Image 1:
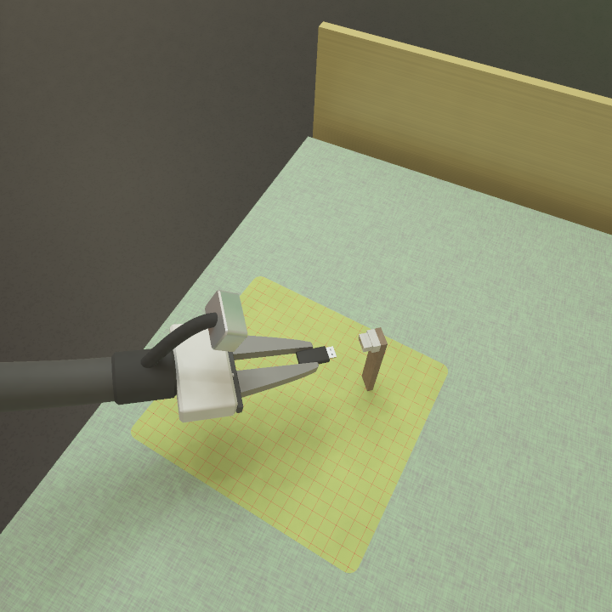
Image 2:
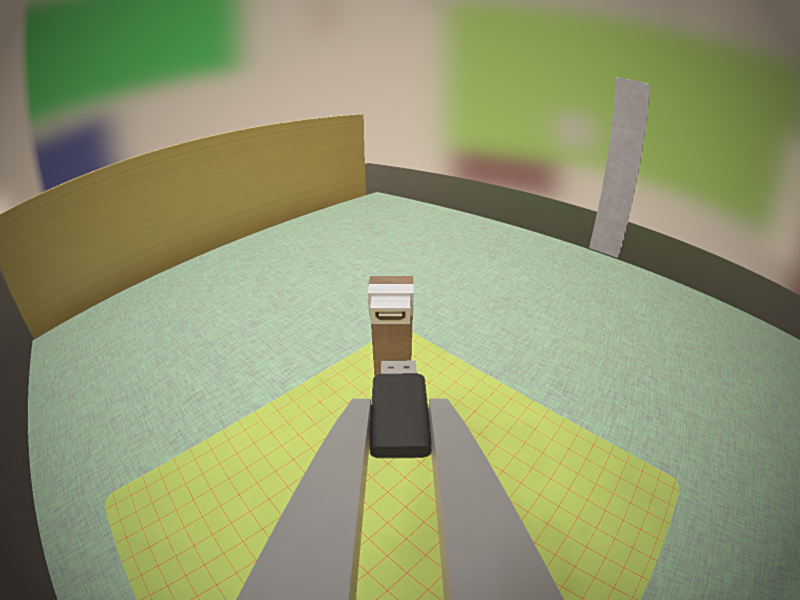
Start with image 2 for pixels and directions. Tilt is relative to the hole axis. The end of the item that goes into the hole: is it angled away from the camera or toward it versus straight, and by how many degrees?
Away from the camera, 2.6°
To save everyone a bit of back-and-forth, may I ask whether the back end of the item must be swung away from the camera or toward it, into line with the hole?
Away
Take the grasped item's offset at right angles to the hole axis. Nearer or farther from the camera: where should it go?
nearer
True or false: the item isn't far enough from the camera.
False
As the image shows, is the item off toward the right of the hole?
Yes
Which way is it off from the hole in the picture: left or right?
Right
